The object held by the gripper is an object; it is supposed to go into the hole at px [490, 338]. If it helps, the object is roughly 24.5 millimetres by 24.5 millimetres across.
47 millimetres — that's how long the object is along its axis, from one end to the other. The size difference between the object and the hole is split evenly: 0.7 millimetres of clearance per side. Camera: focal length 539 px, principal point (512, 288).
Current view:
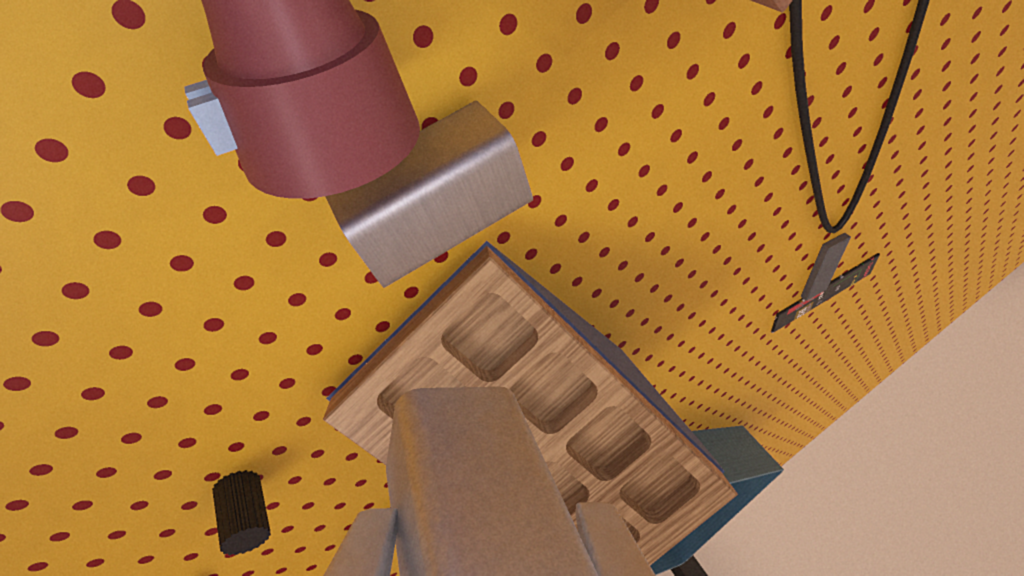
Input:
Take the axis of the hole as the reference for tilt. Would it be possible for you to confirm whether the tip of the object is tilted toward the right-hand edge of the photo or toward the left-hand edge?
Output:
It is tilted toward the left-hand edge.
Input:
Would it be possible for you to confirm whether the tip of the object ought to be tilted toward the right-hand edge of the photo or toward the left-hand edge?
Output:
It ought to be tilted toward the right-hand edge.
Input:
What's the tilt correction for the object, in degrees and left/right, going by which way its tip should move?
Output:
10° right
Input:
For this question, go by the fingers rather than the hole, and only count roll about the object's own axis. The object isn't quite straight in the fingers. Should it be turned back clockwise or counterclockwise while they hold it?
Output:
It should be turned back counterclockwise, 12 degrees.
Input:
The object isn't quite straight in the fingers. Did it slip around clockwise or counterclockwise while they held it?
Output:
It slipped around clockwise, 12 degrees.
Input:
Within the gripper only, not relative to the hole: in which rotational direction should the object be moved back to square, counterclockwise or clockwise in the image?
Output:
Counterclockwise
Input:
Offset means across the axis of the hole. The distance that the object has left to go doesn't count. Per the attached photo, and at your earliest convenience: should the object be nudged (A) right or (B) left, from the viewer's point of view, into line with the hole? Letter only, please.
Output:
A
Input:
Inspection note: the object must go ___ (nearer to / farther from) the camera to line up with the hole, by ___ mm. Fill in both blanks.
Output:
Farther from, 10.8 mm
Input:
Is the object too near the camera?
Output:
Yes
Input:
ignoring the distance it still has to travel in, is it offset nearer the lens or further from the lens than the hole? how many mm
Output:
nearer the lens, 10.8 mm
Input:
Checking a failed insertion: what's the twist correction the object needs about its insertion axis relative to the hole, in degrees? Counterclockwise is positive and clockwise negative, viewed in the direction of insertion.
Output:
-36°
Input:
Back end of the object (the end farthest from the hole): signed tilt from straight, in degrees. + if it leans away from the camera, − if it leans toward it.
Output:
11°
